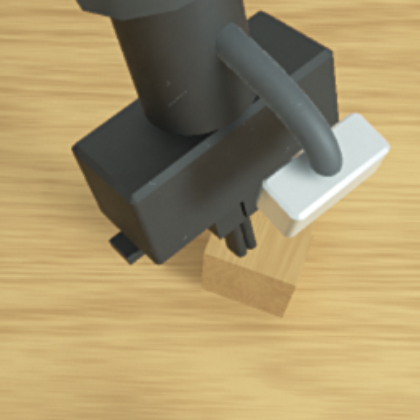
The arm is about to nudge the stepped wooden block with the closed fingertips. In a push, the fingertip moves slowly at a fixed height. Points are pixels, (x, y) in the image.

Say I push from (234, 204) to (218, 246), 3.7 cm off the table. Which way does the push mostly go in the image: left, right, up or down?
down

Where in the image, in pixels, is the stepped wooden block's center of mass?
(258, 252)

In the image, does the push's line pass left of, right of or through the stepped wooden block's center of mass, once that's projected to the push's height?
Left of it

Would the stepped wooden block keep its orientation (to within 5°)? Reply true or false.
false
